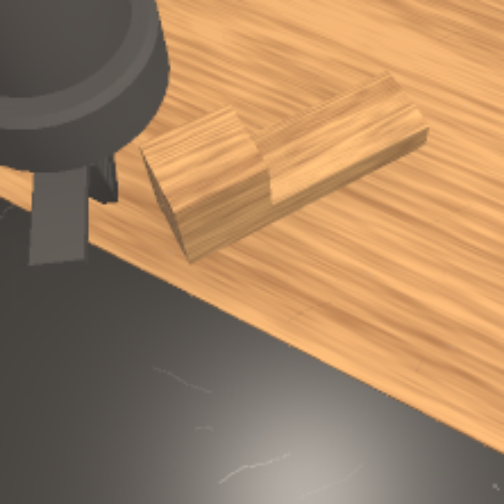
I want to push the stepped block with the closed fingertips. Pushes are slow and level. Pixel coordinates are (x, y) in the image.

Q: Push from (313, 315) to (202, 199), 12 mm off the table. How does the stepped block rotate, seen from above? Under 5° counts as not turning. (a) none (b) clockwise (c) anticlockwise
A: b
